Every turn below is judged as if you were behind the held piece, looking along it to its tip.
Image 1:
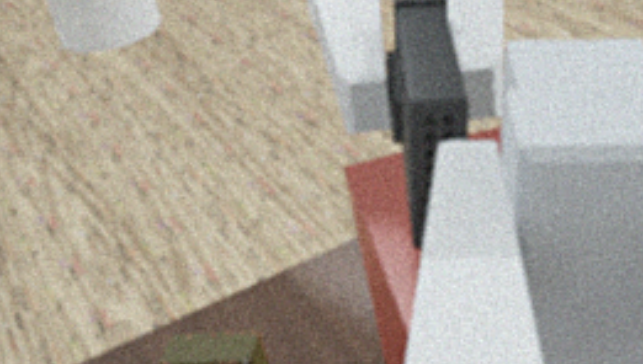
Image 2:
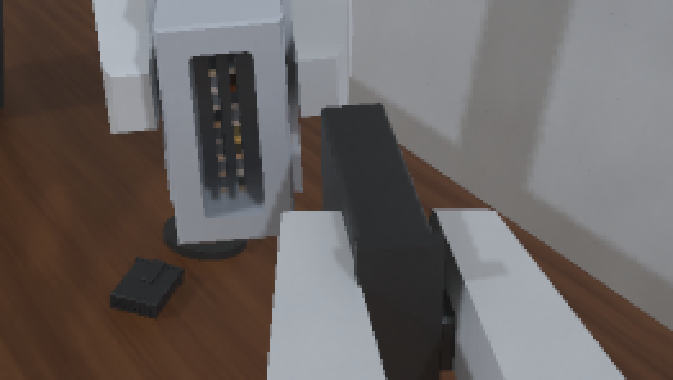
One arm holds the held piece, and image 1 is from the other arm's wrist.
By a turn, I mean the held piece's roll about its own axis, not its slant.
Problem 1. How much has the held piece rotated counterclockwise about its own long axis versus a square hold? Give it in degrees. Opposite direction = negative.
4
